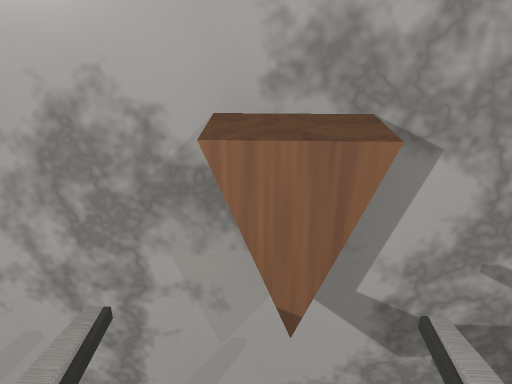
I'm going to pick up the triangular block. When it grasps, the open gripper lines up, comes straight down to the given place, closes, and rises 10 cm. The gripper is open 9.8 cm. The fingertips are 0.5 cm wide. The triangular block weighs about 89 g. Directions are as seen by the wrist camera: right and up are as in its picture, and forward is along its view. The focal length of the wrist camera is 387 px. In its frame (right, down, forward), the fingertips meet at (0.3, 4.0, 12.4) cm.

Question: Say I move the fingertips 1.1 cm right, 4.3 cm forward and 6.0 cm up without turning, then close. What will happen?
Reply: It's held firmly, and lifts cleanly.

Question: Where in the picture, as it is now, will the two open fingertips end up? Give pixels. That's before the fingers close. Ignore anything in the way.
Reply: (173, 143) and (401, 148)
